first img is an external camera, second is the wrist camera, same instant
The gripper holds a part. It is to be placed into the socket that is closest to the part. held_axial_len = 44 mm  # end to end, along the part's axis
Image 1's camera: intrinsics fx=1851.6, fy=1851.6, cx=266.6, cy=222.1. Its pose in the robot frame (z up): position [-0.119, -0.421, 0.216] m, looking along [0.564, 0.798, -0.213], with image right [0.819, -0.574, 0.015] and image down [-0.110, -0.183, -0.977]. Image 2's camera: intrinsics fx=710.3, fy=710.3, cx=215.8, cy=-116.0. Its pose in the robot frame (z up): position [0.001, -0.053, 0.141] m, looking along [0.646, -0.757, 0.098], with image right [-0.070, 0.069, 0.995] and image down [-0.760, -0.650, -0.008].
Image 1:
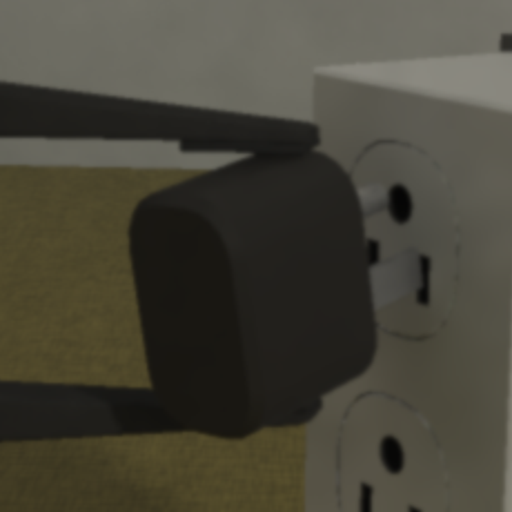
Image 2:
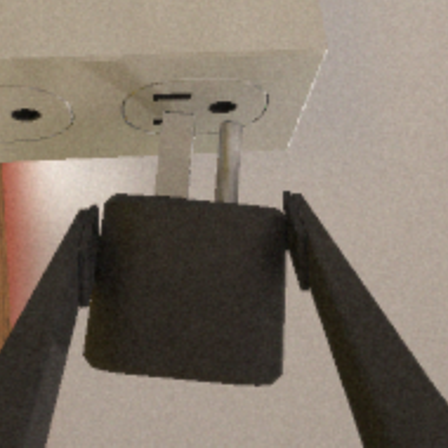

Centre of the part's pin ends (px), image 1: (382, 231)
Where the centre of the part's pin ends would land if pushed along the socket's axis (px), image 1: (396, 229)
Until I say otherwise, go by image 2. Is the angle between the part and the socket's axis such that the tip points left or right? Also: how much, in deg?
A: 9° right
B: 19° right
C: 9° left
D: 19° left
A
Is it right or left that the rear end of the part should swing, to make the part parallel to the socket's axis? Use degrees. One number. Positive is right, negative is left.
9
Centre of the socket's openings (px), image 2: (195, 108)
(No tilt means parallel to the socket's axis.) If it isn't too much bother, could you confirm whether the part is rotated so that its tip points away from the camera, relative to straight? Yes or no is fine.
No
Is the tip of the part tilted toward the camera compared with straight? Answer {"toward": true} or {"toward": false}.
{"toward": true}
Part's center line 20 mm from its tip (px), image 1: (300, 269)
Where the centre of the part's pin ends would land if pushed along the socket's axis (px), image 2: (203, 107)
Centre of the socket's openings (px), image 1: (398, 240)
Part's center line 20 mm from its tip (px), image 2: (194, 223)
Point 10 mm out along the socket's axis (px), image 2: (197, 155)
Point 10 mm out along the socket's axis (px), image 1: (348, 247)
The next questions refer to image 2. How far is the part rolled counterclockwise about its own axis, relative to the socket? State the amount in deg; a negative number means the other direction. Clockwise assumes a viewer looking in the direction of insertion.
3
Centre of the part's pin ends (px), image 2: (204, 119)
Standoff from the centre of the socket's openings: 2.8 mm
